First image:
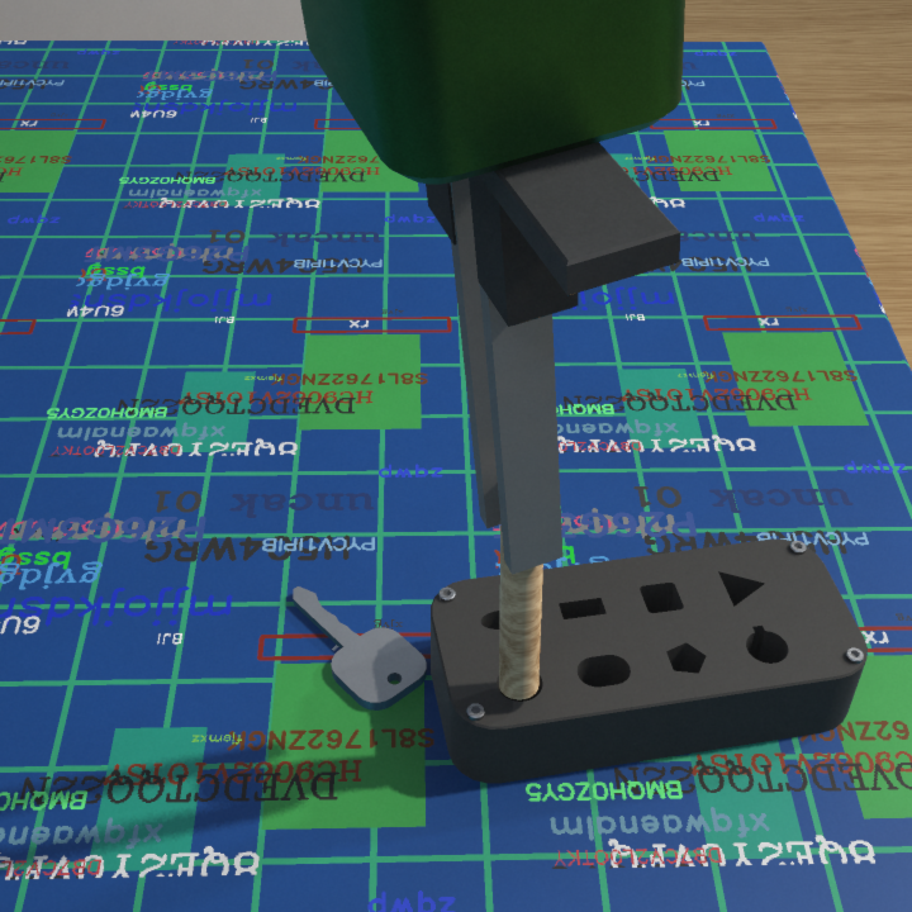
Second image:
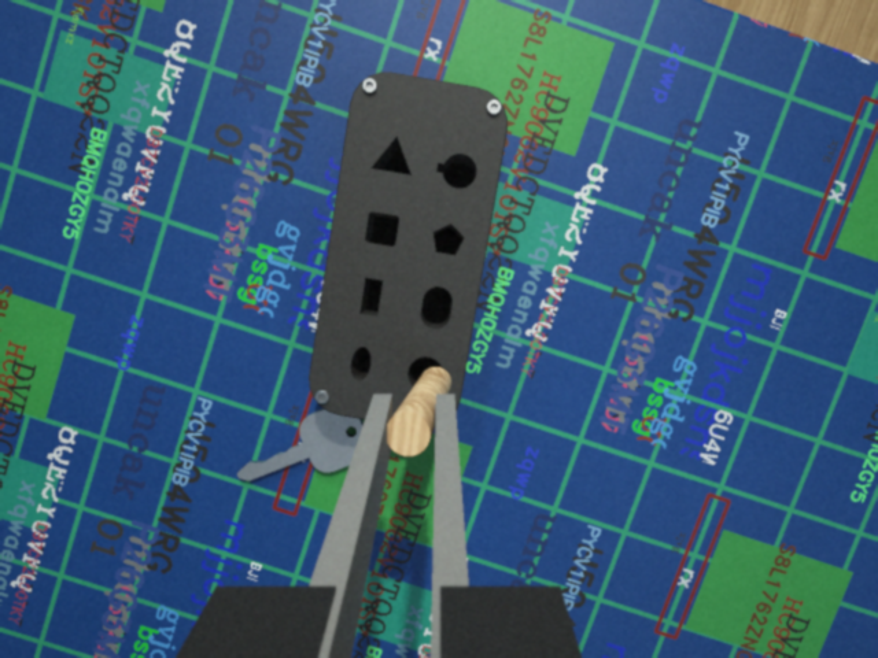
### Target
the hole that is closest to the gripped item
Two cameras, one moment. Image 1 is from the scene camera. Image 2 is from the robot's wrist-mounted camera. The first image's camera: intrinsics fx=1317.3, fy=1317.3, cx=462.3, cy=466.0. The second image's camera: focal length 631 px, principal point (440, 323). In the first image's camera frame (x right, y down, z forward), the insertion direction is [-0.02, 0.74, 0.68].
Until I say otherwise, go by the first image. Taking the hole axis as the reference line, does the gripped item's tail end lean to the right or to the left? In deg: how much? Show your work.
Leading end at (518, 684)
30 mm back along its center line: (520, 595)
If it were straight, that would be at (524, 603)
The difference has a component of 4.3 px to the left
At about 4.31 px/mm, that's 4.3 / 4.31 = 1.0 mm
Its tail end leans asin(1.0 / 30) = 2° that way, so its leading end points to the right
So: 2° left
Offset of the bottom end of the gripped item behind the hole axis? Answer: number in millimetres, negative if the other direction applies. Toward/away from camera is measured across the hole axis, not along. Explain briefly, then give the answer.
Leading end at (518, 684), hole at (519, 682)
Gap along the axis ≈ 4.1 mm
Pushed straight in, it lands at (518, 695)
Its miss has a component of 12.3 px toward the viewer
Scale that way ≈ 3.19 px/mm
Offset = 12.3 / 3.19 = 3.9 mm
So: -3.9
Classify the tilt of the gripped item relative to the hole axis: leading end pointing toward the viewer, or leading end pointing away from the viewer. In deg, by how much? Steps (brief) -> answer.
Leading end at (518, 684)
30 mm back along its center line: (520, 595)
If it were straight, that would be at (524, 603)
The difference has a component of 8.5 px away from the viewer
At about 3.23 px/mm, that's 8.5 / 3.23 = 2.6 mm
Its tail end leans asin(2.6 / 30) = 5° that way, so its leading end points toward the viewer
So: 5° toward
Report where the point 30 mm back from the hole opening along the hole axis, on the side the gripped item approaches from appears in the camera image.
(525, 603)
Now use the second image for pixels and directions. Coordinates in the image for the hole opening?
(425, 374)
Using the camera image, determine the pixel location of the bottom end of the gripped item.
(435, 382)
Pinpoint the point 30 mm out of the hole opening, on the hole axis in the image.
(423, 393)
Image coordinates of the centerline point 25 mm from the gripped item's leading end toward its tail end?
(427, 398)
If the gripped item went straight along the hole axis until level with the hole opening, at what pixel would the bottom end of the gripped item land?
(435, 379)
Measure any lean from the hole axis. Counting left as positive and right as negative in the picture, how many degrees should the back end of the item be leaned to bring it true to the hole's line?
-5°
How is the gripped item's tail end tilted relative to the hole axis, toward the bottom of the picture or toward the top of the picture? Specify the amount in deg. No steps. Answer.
0°
